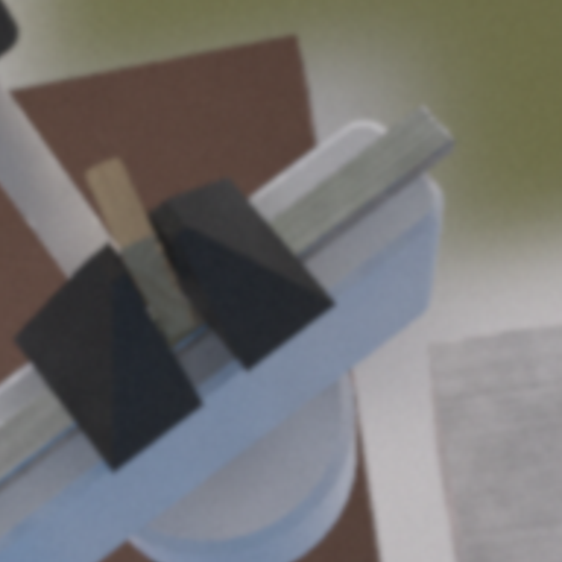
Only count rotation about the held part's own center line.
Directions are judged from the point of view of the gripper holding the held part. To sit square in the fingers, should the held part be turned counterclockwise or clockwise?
clockwise

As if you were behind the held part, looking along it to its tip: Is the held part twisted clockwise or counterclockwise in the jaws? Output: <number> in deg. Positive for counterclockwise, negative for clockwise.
14

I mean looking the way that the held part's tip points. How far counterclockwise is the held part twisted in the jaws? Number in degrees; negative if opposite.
14
